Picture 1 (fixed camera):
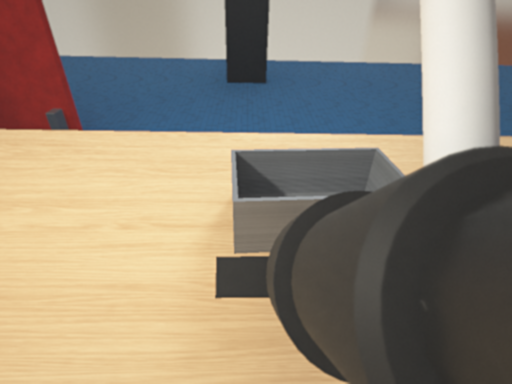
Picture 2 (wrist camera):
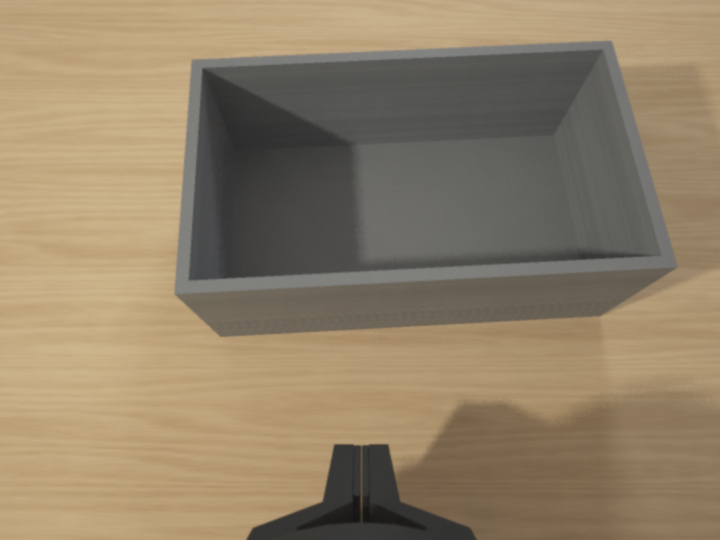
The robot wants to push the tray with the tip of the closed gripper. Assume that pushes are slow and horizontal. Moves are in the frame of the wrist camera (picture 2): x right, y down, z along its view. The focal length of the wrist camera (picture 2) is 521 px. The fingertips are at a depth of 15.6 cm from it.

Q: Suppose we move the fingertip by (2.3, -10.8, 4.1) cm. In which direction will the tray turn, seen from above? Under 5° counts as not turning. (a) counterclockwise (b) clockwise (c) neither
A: c
